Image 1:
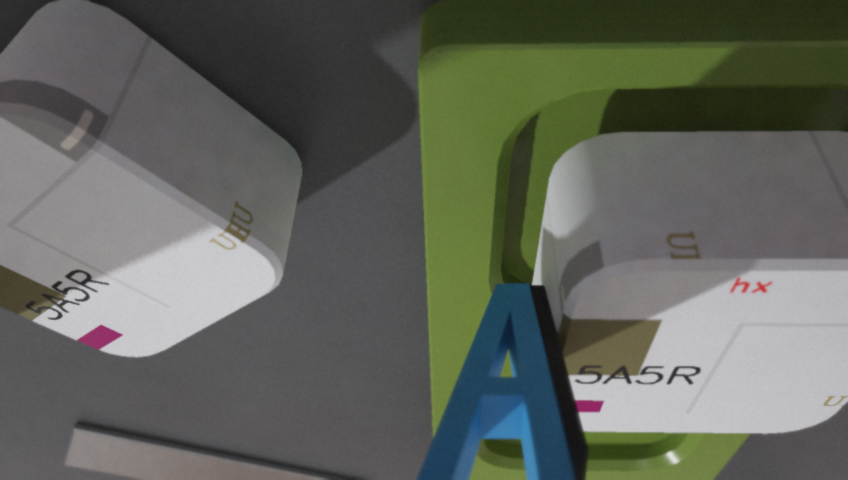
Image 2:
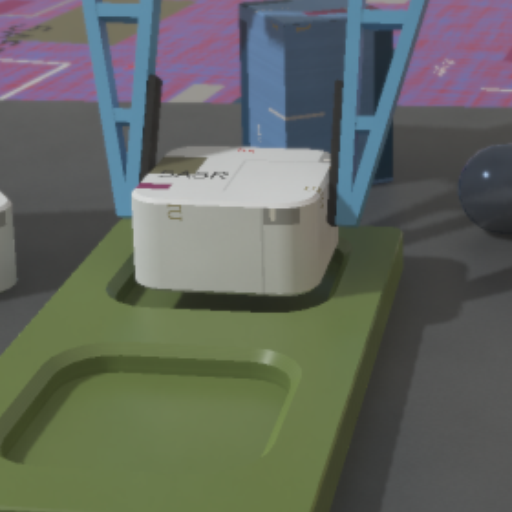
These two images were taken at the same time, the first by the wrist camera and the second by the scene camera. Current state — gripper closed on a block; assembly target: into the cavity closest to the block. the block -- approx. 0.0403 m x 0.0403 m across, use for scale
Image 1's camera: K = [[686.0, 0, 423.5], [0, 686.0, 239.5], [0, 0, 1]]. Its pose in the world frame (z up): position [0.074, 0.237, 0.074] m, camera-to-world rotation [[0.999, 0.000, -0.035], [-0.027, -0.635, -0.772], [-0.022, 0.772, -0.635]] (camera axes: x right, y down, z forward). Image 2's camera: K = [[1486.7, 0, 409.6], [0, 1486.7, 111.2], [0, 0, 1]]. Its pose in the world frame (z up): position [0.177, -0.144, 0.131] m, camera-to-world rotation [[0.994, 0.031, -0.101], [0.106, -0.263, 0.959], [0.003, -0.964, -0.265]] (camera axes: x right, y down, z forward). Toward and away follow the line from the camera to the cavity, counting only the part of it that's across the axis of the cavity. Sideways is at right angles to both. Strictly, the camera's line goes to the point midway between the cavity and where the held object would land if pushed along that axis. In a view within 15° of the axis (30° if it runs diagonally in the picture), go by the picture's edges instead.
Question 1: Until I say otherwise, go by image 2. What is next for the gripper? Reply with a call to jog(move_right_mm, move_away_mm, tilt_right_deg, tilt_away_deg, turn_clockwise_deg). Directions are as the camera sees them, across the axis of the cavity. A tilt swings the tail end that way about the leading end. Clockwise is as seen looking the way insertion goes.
jog(-1.6, 0.5, 0, 0, 0)
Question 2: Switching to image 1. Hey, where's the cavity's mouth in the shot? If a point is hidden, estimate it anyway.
(668, 227)
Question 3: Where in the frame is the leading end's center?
(682, 235)
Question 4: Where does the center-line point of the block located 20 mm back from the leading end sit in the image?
(717, 361)
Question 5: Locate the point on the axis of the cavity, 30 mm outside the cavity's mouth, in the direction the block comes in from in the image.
(722, 426)
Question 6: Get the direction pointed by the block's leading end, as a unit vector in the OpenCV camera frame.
[0.02, -0.77, 0.63]
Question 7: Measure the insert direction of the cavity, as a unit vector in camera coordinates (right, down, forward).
[0.02, -0.77, 0.63]
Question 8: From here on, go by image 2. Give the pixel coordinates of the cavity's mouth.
(233, 266)
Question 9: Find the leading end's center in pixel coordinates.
(240, 260)
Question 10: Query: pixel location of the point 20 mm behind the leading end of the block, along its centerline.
(238, 175)
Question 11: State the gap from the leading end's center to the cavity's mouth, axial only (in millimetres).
1 mm
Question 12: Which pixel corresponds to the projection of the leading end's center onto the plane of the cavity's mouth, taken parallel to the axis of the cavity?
(240, 267)
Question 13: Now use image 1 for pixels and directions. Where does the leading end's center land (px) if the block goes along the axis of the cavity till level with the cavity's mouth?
(680, 227)
